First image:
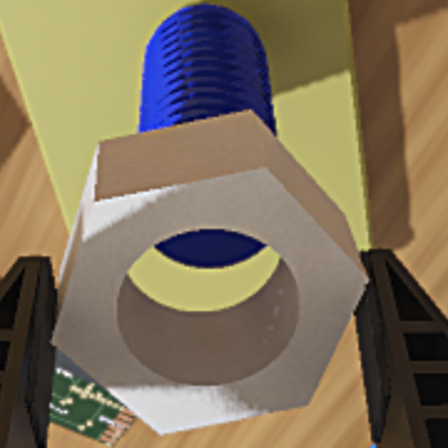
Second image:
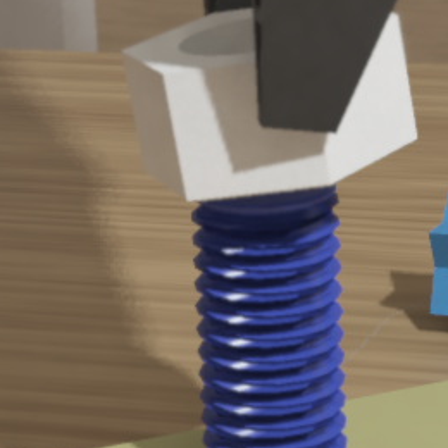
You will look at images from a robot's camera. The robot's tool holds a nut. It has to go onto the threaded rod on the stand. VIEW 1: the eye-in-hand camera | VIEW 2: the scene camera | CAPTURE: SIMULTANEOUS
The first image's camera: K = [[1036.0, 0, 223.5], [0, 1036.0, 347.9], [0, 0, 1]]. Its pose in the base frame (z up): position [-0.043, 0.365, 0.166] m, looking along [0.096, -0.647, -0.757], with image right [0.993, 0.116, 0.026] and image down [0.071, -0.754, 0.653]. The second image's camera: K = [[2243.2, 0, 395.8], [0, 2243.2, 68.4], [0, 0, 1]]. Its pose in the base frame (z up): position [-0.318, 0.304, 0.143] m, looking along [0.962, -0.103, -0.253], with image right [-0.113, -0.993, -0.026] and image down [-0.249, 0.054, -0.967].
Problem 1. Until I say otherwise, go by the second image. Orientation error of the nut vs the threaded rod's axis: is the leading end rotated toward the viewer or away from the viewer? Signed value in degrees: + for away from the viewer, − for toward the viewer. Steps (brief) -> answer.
Leading end at [279, 157]
10 mm back along its center line: [267, 84]
If it were straight, that would be at [276, 83]
The difference has a component of 0.4 px away from the viewer
At about 1.97 px/mm, that's 0.4 / 1.97 = 0.2 mm
Its back end leans asin(0.2 / 10) = 1° that way, so its leading end points toward the viewer
Final answer: -1

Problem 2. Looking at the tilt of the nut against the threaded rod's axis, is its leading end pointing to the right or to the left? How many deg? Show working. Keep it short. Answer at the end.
Leading end at [279, 157]
10 mm back along its center line: [267, 84]
If it were straight, that would be at [276, 83]
The difference has a component of 9.9 px to the left
At about 7.65 px/mm, that's 9.9 / 7.65 = 1.3 mm
Its back end leans asin(1.3 / 10) = 7° that way, so its leading end points to the right
Final answer: 7 degrees right

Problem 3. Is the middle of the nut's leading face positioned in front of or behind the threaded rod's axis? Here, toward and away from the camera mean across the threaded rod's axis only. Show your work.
The second image: leading end at [279, 157], threaded rod at [263, 182]
The first image: leading end at [201, 241], threaded rod at [209, 211]
Let g be the gap along the axis, d the offset away from the second image's camera, and s the offset to the right in the second image
s ≈ 2.3 mm
In the second image it looks 3.2 mm out along the axis: 0.95 g + 0.3 d = 3.2
In the first image it looks -1.2 mm across the axis (right is positive): 0.98 d - 0.18 s = -1.2
Solving: g = 3.6 mm, d = -0.8 mm
Final answer: in front

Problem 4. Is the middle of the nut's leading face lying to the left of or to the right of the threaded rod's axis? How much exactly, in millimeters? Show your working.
Leading end at [279, 157], threaded rod at [263, 182]
Gap along the axis ≈ 3.6 mm
Pushed straight on, it lands at [281, 183]
Its miss has a component of 17.1 px to the right
Scale that way ≈ 7.56 px/mm
Offset = 17.1 / 7.56 = 2.3 mm
Final answer: 2.3 mm right
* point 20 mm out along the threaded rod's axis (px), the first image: [212, 308]
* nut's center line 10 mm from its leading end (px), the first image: [205, 280]
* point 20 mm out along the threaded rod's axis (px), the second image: [257, 36]
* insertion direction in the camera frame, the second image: [0.03, 0.97, 0.25]
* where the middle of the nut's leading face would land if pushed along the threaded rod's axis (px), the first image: [201, 225]

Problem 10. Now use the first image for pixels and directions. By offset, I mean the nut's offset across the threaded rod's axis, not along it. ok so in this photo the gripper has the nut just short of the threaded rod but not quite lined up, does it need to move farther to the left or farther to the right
farther to the right

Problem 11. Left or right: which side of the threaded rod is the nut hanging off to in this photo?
left

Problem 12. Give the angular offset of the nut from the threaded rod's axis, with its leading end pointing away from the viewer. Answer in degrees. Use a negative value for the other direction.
+7
